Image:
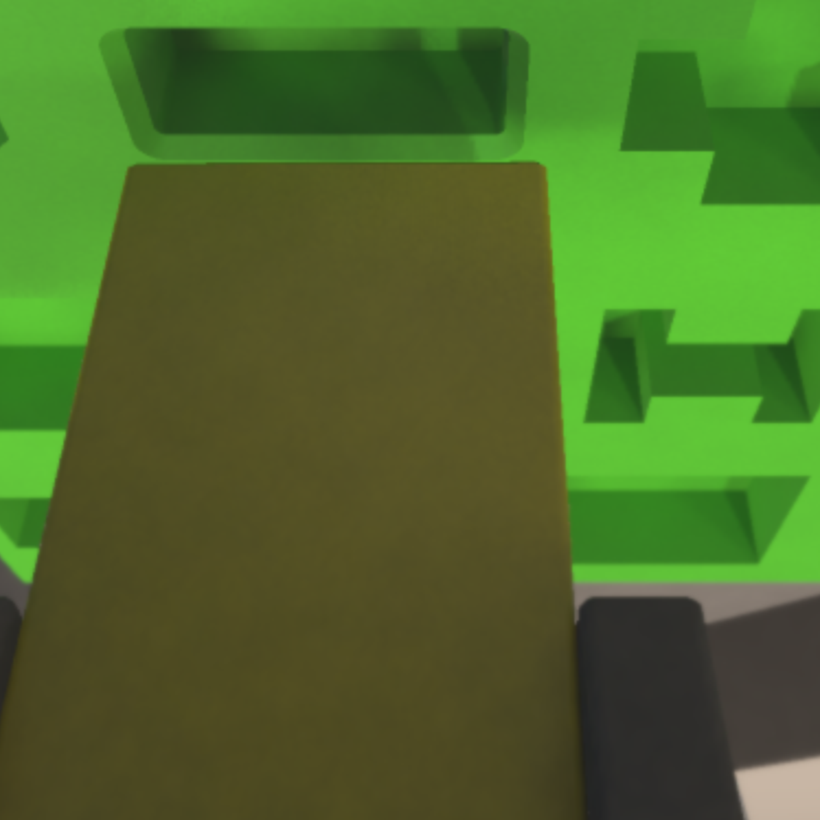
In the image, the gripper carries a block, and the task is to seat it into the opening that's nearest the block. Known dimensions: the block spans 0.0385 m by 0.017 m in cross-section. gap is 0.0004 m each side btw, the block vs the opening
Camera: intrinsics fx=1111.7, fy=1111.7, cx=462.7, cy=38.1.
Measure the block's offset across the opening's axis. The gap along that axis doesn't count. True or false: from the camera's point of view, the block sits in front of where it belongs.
True
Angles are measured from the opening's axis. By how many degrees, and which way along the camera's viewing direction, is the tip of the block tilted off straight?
1.8° toward the camera
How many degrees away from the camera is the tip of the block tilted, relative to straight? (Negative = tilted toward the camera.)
-1.8°
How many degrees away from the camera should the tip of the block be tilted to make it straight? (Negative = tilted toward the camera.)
1.8°
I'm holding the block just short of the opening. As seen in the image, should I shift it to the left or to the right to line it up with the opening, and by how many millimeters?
To the left, 3.3 mm
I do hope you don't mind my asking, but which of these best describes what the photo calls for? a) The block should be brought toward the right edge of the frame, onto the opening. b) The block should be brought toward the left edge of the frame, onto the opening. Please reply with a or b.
b
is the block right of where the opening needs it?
yes
